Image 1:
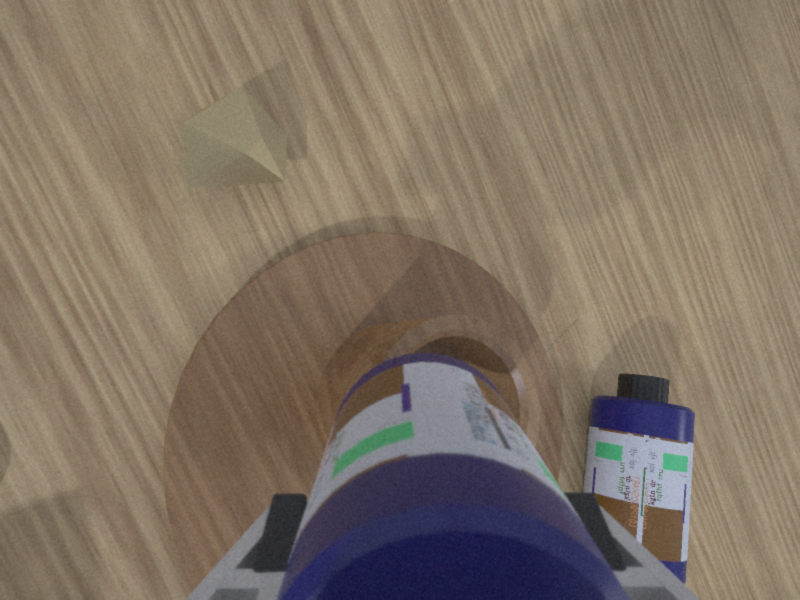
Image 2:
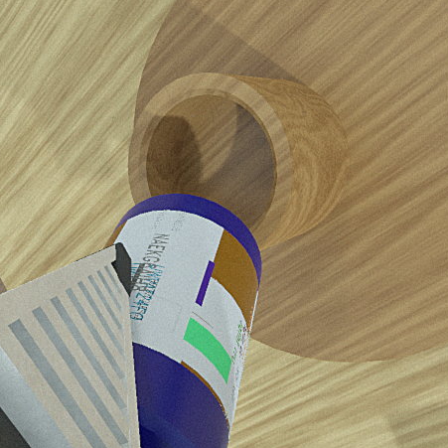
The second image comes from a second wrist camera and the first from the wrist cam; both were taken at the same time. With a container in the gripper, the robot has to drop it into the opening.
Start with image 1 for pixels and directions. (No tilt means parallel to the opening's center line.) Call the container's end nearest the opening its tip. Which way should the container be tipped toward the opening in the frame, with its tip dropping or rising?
dropping
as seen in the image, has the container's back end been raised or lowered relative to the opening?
it's been lowered.
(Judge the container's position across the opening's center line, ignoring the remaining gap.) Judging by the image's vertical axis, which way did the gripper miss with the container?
Down
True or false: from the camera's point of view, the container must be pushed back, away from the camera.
True
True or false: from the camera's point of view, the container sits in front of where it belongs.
True
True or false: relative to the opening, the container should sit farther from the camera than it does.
True
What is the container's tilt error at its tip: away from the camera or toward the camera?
The tip is off by 21° away from the camera.
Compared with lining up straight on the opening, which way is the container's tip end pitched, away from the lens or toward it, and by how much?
Away from the lens, 21°
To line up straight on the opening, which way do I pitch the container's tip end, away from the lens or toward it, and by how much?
Toward the lens, 21°
